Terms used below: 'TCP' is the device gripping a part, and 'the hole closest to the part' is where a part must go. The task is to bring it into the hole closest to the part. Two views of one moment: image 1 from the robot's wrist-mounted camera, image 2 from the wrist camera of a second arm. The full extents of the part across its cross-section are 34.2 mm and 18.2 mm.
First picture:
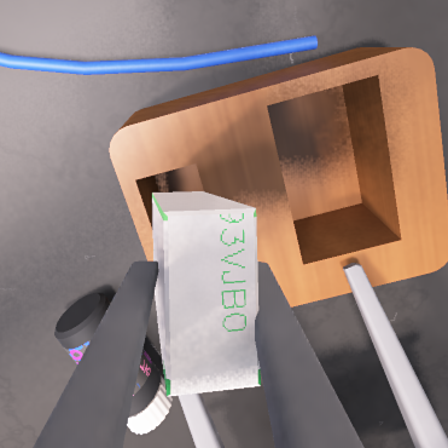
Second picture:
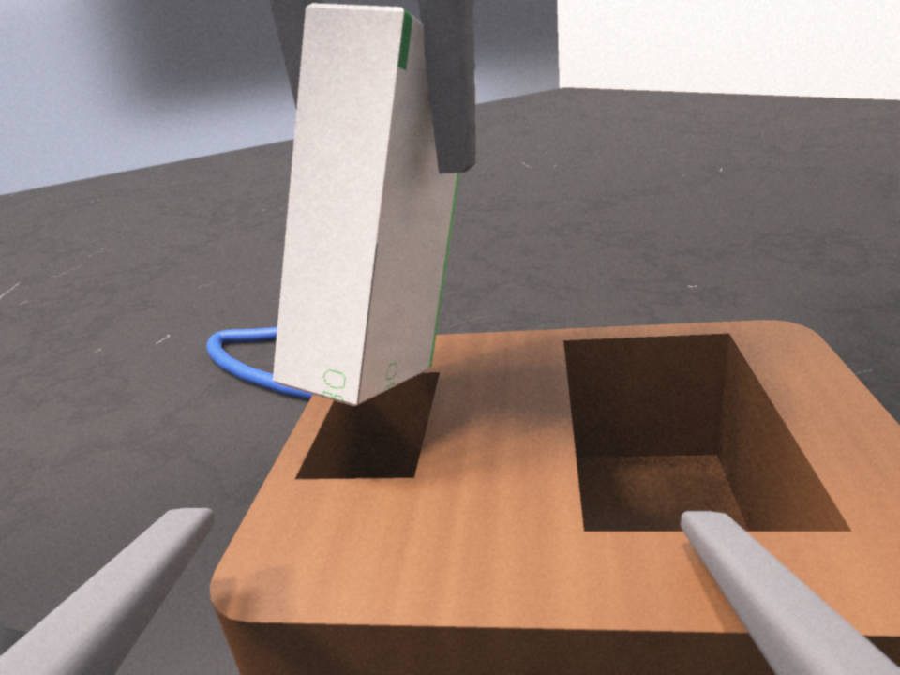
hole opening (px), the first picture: [180, 218]
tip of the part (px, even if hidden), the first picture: [178, 239]
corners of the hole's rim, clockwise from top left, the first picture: [135, 180], [195, 163], [222, 254], [165, 268]
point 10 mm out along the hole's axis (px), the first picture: [179, 230]
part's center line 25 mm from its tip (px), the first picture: [186, 253]
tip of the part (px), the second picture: [359, 376]
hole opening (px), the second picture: [375, 419]
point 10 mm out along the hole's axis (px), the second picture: [368, 380]
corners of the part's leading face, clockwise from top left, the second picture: [278, 384], [363, 354], [426, 370], [354, 406]
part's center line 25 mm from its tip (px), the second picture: [373, 258]
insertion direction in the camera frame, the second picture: [0.11, 0.89, 0.45]
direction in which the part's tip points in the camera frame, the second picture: [-0.15, 0.96, 0.22]
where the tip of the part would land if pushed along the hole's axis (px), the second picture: [369, 425]
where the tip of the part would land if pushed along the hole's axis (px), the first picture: [179, 223]
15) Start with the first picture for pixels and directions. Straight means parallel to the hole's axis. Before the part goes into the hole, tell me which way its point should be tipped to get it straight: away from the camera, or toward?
Toward
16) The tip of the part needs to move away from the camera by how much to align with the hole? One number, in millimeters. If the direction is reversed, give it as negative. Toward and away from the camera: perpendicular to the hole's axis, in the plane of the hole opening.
-2
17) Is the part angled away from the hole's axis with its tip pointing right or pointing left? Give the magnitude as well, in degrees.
6 degrees left
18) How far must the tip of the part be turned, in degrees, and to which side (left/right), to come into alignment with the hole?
6 degrees, right
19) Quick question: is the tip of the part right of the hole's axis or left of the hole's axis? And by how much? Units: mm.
0 mm
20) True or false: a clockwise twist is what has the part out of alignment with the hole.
True
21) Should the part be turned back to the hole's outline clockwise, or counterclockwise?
counterclockwise
